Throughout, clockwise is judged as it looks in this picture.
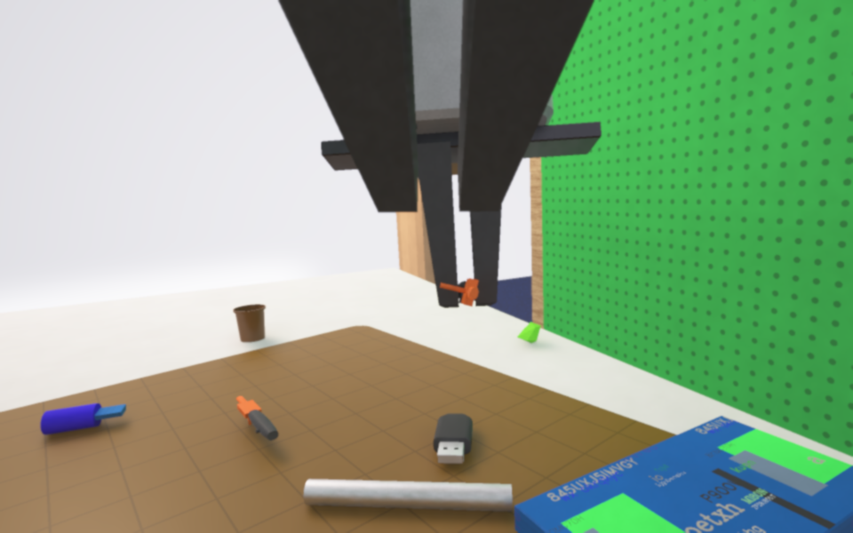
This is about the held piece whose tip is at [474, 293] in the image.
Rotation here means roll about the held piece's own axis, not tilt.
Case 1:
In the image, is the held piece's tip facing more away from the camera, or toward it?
Toward
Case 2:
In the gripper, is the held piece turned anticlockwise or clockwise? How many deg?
16 deg clockwise
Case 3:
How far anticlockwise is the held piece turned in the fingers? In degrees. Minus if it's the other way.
-16
